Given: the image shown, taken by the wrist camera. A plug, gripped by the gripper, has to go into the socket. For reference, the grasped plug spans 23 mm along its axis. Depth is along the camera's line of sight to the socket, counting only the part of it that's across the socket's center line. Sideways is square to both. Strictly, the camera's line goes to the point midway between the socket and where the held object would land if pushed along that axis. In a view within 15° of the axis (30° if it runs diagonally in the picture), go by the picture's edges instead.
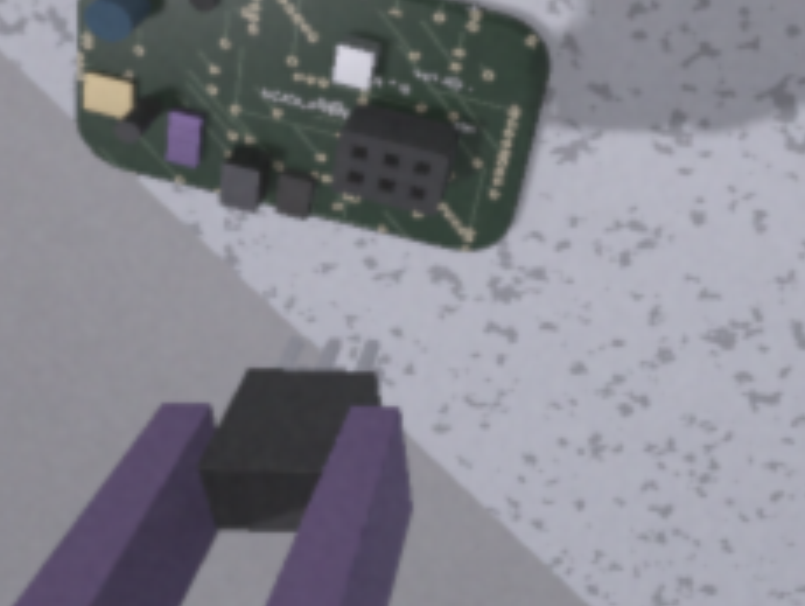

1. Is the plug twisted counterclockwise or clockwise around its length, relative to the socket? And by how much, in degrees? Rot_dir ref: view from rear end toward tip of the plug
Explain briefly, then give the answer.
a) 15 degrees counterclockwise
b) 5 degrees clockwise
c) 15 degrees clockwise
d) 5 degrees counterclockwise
Across its tip, its midline runs from [295, 354] to [381, 357]
Matched to the socket, that would run from [294, 346] to [381, 365]
So it's rolled about 15° counterclockwise
Answer: a

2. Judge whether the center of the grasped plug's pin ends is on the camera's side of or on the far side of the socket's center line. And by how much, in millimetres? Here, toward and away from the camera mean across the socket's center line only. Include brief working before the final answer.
Tip at [338, 356], socket at [388, 174]
Gap along the axis ≈ 35.7 mm
Pushed straight in, it lands at [412, 194]
Its miss has a component of 10.1 px away from the camera
Scale that way ≈ 4.91 px/mm
Offset = 10.1 / 4.91 = 2.1 mm
Answer: far side, 2.1 mm

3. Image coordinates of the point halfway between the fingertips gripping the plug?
[290, 458]

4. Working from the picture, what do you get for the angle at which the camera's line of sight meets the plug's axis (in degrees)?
49 degrees

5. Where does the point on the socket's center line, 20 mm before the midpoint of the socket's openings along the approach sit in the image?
[348, 255]

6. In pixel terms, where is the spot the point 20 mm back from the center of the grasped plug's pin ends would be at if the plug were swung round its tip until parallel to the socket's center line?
[281, 481]

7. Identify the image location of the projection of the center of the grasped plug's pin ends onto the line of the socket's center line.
[309, 332]

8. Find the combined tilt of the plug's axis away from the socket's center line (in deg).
2 degrees
